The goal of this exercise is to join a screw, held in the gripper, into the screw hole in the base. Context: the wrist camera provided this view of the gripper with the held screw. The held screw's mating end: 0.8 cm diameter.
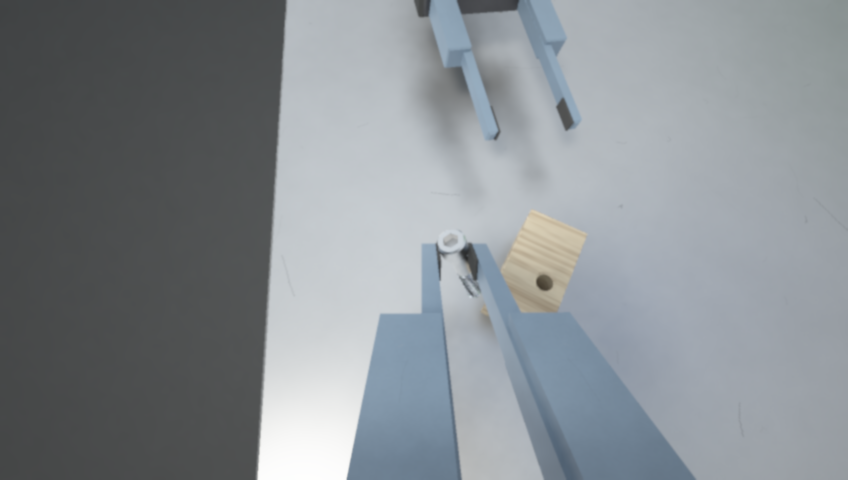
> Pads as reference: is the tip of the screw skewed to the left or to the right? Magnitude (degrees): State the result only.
17.7 degrees right
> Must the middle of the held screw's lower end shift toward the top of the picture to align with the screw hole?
Yes
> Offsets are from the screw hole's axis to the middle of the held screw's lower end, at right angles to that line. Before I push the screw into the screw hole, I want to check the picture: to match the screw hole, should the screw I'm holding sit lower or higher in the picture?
higher
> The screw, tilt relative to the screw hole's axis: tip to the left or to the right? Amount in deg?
17.8 degrees right
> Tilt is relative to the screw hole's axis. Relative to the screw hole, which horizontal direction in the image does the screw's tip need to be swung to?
Left
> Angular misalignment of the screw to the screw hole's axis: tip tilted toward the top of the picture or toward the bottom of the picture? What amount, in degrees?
7.9 degrees down
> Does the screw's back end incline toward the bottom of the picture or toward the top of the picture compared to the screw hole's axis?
Up
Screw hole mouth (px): (545, 281)
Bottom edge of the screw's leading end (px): (474, 298)
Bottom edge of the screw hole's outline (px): (546, 290)
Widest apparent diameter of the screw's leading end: 15 px
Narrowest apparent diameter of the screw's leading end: 13 px
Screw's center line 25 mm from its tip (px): (464, 270)
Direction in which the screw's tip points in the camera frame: [0.30, 0.52, 0.80]
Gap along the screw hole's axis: 2.6 mm
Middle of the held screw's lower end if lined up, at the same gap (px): (546, 280)
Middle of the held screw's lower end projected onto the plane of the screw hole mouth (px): (473, 292)
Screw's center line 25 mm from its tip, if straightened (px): (481, 276)
